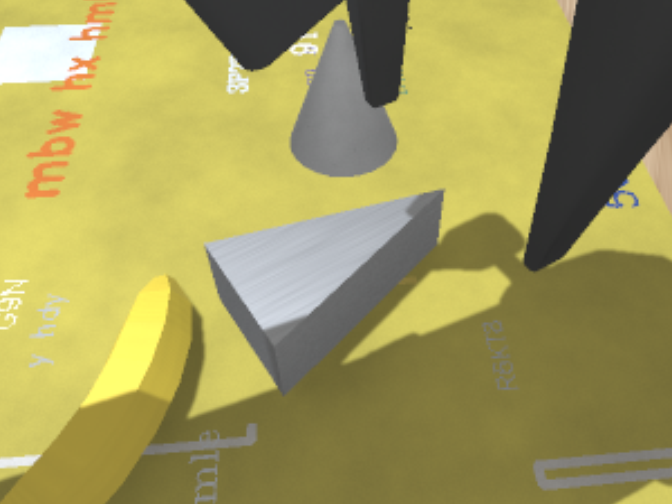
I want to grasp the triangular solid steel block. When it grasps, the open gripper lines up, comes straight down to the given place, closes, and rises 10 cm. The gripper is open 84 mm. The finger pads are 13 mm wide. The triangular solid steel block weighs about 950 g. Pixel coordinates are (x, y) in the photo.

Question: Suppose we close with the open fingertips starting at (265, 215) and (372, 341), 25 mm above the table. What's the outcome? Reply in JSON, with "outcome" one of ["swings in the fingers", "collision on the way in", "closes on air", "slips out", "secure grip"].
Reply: {"outcome": "secure grip"}
